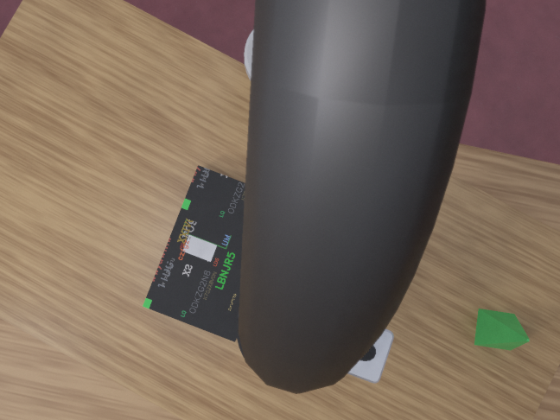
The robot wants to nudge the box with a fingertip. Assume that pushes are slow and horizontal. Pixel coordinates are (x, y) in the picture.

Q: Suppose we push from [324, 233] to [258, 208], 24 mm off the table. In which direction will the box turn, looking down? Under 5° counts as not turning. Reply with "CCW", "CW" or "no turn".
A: CCW

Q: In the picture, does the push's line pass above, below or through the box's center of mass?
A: Above it

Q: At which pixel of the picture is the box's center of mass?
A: [217, 252]

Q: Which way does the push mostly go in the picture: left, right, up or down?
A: left
